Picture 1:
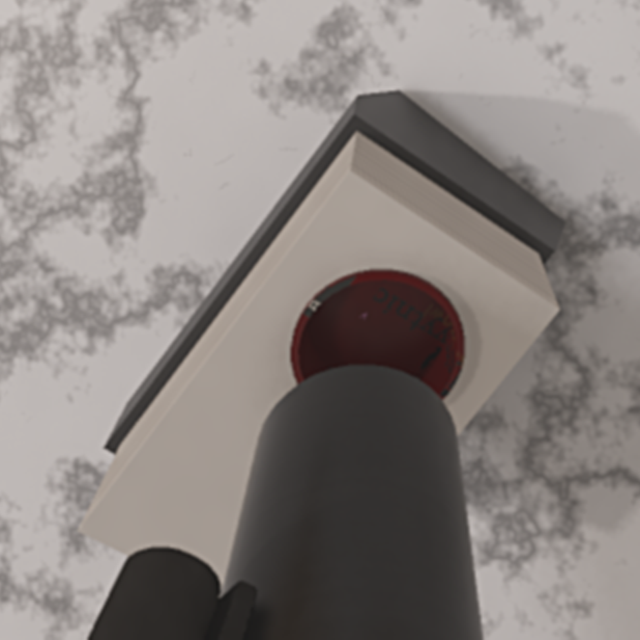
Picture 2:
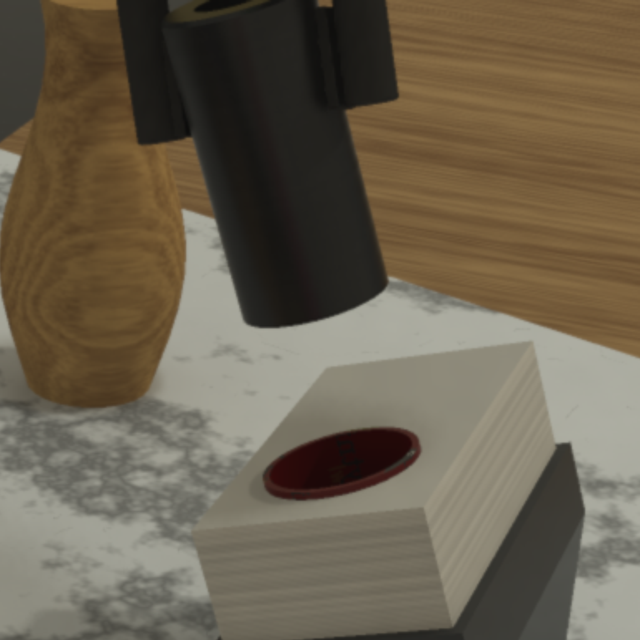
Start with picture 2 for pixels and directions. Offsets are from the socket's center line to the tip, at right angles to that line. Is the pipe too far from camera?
No
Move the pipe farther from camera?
Yes
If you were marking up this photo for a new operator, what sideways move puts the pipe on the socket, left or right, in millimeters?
Left, 3.1 mm
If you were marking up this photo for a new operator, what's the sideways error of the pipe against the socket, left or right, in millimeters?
Right, 3.1 mm
